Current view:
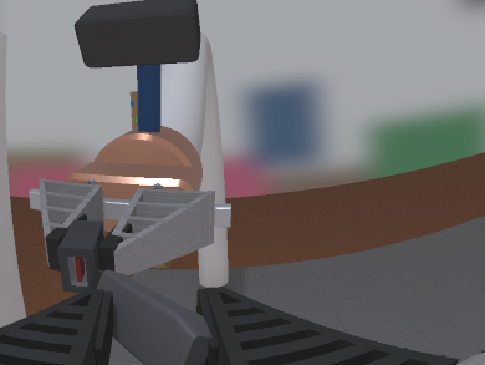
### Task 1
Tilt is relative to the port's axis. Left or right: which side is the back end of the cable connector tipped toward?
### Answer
Right
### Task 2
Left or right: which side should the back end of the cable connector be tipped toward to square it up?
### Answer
Left
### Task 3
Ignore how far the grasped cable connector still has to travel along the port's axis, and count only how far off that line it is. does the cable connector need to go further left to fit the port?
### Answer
yes
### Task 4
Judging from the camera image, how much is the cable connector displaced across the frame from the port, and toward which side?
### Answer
7.5 mm toward the right
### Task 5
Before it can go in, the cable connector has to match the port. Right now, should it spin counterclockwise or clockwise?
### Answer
counterclockwise
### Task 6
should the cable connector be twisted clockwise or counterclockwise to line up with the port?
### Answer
counterclockwise
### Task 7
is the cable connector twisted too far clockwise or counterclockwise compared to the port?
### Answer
clockwise
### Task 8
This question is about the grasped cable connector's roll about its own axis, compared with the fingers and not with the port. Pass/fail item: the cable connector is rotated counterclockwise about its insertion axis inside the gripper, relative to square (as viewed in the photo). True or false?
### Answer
False
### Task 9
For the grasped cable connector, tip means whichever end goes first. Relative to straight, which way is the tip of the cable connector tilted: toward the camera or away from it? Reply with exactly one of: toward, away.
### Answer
away
